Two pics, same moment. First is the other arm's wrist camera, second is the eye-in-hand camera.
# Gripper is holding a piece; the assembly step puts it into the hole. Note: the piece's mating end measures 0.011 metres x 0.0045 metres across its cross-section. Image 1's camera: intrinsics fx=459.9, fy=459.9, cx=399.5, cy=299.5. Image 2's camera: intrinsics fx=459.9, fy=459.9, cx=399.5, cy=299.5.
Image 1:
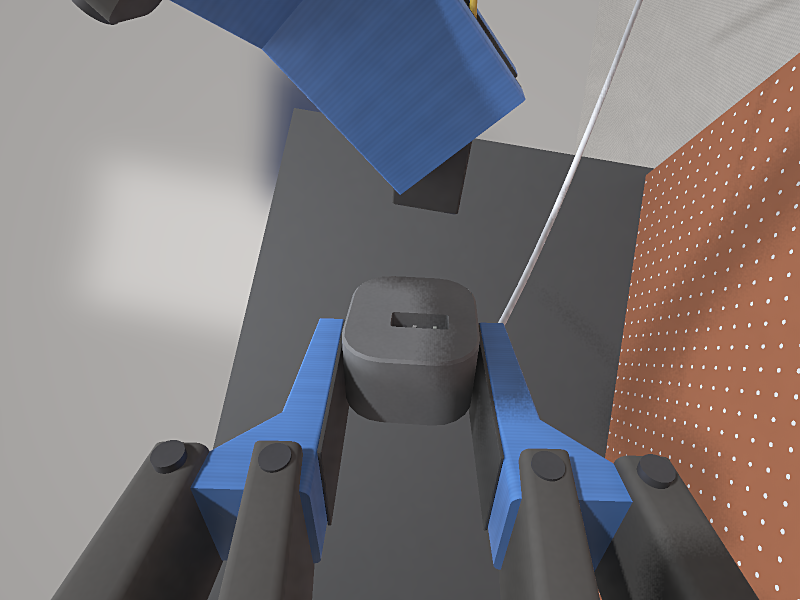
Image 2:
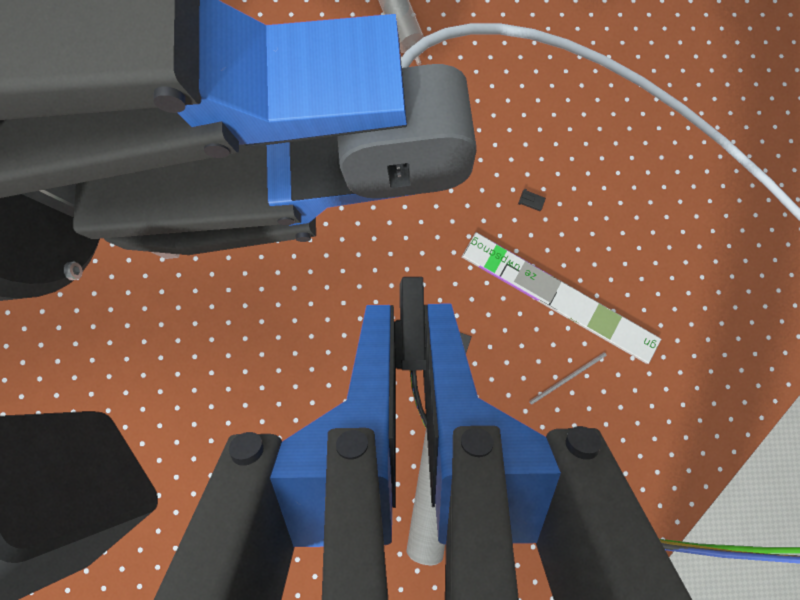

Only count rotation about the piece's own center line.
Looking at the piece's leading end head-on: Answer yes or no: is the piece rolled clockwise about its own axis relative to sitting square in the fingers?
no
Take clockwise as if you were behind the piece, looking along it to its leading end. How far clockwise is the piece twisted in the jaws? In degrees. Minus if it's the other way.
3
